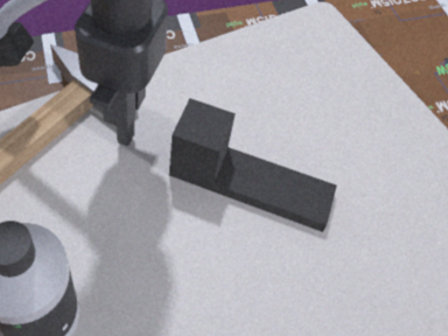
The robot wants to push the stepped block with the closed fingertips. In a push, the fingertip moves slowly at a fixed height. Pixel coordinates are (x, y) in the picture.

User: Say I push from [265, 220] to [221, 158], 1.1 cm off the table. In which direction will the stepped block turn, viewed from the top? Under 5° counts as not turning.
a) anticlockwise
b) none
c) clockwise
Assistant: a
